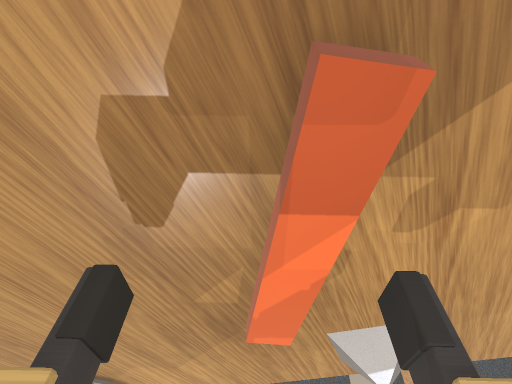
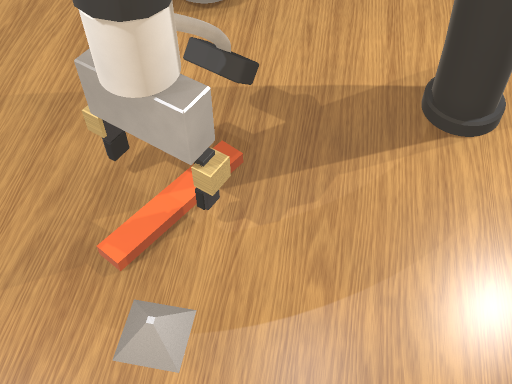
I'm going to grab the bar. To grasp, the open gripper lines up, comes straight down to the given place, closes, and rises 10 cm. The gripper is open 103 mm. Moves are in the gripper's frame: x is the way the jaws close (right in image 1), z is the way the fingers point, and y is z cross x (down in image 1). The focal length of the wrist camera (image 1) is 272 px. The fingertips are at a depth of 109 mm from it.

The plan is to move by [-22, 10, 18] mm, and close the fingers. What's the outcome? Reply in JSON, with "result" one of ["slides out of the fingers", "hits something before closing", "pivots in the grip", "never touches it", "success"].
{"result": "hits something before closing"}
